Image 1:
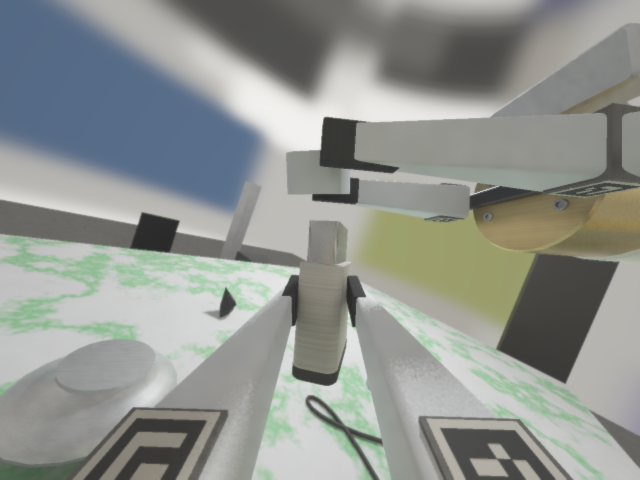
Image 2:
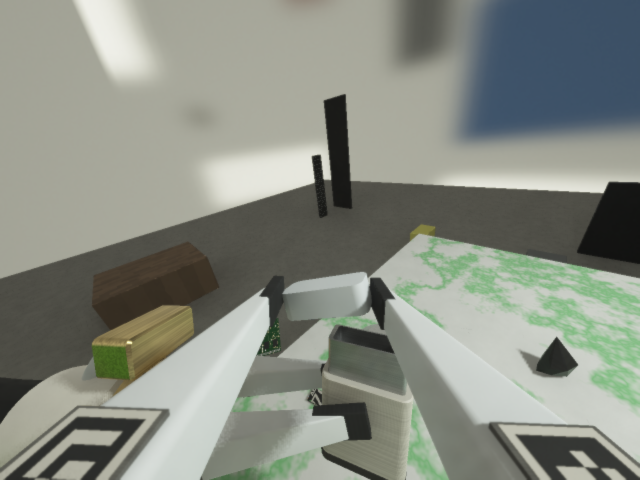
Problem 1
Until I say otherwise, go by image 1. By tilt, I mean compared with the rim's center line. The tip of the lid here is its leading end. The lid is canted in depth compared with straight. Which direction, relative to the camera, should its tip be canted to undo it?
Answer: Toward the camera
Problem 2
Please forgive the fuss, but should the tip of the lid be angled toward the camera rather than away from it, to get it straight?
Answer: Yes
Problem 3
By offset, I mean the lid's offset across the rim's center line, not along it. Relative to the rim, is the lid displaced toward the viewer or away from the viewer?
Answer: Toward the viewer
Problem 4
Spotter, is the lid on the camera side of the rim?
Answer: Yes
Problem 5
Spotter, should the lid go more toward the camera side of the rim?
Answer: No
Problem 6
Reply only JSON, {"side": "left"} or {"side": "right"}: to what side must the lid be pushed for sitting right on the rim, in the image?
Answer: {"side": "right"}
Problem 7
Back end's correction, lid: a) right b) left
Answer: a
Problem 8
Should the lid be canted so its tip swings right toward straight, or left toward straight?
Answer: Left
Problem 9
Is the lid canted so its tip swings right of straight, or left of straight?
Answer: Right
